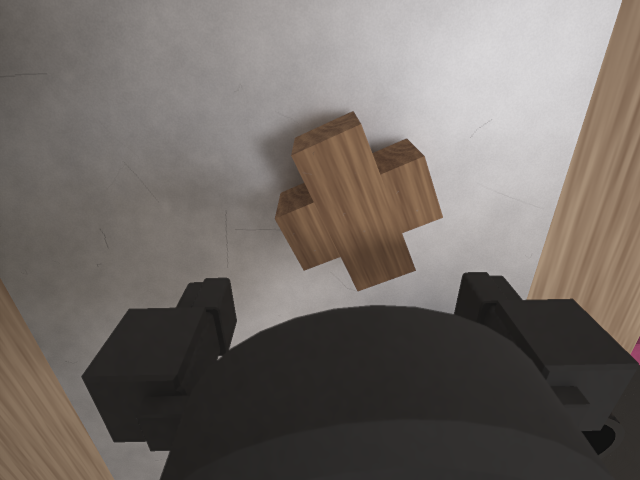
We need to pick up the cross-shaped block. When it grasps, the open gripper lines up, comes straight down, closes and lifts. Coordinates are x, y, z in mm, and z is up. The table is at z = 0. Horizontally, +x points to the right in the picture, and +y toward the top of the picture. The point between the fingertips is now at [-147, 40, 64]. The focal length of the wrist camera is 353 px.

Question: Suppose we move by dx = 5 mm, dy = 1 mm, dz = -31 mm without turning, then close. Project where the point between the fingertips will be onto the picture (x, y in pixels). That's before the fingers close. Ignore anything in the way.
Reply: [351, 252]

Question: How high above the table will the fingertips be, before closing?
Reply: 33 mm

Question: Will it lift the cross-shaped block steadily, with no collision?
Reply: No

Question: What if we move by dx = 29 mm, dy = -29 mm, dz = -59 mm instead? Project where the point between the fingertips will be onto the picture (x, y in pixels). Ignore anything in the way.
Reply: [386, 273]

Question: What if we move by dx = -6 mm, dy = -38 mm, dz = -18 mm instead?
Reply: [326, 339]

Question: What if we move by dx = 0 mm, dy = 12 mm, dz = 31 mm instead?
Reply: [356, 335]

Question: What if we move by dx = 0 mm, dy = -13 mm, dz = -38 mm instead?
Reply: [338, 270]

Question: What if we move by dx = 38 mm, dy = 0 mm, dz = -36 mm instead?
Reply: [422, 249]

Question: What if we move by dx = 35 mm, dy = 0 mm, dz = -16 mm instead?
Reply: [427, 273]

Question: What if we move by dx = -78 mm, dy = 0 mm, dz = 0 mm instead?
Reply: [137, 300]

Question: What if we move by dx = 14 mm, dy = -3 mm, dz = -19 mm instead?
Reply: [373, 275]
